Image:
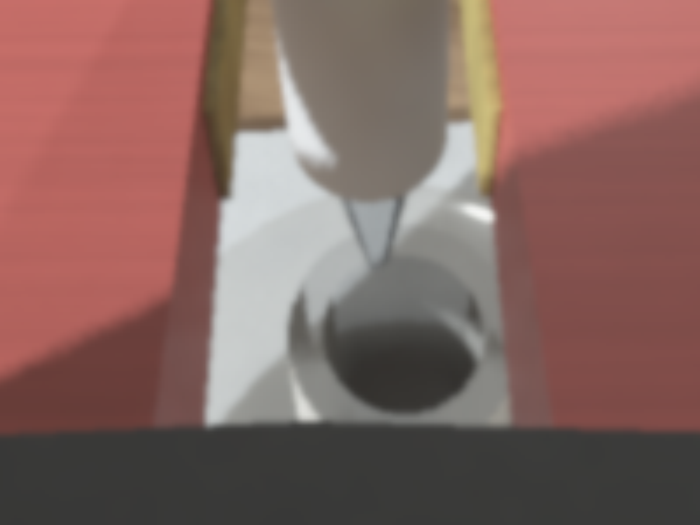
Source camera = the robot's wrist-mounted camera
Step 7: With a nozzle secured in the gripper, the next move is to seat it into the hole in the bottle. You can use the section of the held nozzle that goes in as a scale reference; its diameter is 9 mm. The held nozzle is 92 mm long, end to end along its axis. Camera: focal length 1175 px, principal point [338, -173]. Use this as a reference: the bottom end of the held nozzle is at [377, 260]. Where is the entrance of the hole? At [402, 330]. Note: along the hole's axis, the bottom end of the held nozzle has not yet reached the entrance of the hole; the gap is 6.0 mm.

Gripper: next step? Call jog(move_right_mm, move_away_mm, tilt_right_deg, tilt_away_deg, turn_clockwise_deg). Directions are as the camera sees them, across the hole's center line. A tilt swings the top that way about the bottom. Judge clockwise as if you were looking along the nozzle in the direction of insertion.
jog(2.1, -4.1, 0, 1, 0)
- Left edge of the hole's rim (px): [322, 333]
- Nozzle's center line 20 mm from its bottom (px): [370, 144]
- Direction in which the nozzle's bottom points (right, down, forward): [0.05, 0.73, 0.68]
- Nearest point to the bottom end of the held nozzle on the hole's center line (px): [401, 301]
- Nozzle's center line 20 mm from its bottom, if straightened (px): [370, 142]
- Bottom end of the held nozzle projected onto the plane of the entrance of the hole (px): [379, 290]
